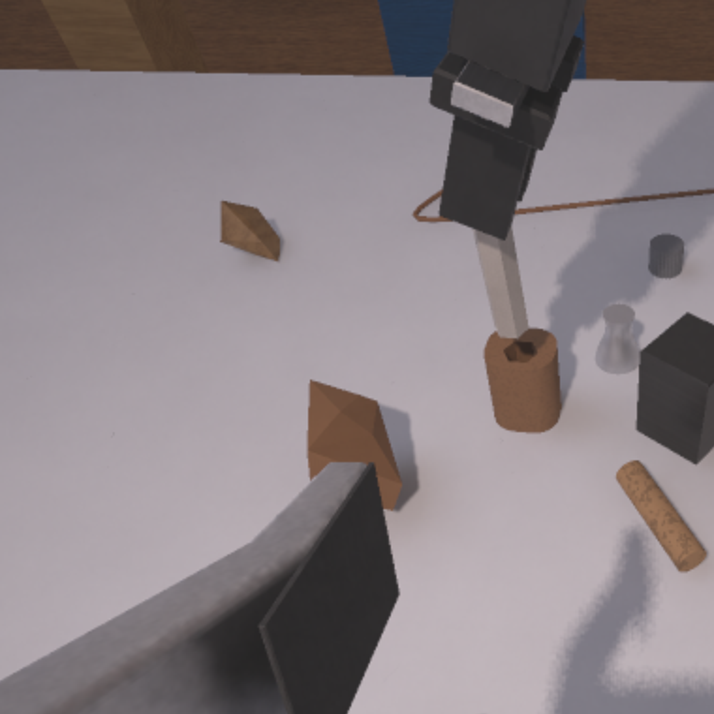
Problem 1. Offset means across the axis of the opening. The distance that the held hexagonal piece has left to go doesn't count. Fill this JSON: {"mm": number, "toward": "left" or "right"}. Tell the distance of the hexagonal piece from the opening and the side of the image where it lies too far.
{"mm": 2.7, "toward": "left"}
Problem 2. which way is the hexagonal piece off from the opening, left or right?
left
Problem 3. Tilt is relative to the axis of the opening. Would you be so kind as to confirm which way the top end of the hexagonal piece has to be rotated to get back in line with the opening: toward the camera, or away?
Away
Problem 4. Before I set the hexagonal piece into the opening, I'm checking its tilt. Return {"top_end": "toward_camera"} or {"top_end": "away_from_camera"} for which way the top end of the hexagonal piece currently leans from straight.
{"top_end": "toward_camera"}
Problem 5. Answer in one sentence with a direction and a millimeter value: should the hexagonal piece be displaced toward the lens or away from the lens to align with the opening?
It should be displaced 13.8 mm away from the lens.
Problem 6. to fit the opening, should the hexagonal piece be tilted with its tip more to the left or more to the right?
left
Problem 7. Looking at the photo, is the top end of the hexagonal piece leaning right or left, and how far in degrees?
Left, 2.7°
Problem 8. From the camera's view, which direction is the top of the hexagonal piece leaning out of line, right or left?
Left
